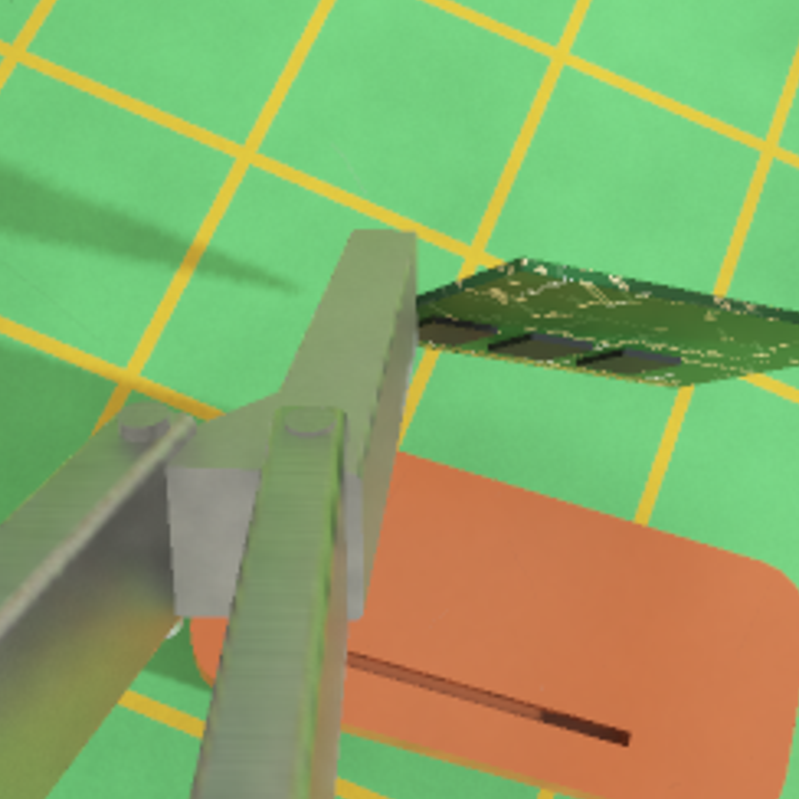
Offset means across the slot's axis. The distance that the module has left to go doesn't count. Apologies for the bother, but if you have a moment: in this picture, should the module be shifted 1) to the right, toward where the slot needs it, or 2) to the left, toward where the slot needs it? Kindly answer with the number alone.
2

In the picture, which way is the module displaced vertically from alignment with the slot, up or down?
Up

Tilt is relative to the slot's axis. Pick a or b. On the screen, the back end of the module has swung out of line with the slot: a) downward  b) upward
a

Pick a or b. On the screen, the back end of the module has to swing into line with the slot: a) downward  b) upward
b

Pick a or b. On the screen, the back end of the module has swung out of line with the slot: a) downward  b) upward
a

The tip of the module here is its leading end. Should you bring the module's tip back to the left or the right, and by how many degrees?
The right, 17.6°

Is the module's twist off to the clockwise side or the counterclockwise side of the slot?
counterclockwise

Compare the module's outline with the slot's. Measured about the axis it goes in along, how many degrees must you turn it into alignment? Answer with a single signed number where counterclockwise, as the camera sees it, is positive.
-12.6 degrees
